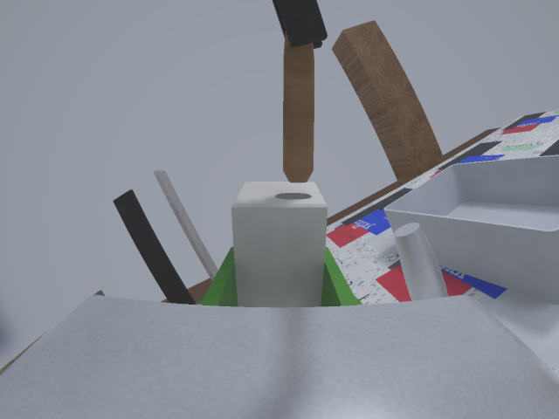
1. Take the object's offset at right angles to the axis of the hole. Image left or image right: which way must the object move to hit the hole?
Image left
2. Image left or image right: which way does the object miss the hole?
Image right
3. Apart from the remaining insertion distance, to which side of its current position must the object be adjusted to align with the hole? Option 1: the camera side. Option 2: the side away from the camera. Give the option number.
1
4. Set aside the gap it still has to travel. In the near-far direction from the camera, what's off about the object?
It's too far from the camera.
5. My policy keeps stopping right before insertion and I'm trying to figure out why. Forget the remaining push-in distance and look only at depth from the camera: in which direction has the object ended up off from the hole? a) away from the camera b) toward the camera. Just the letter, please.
a
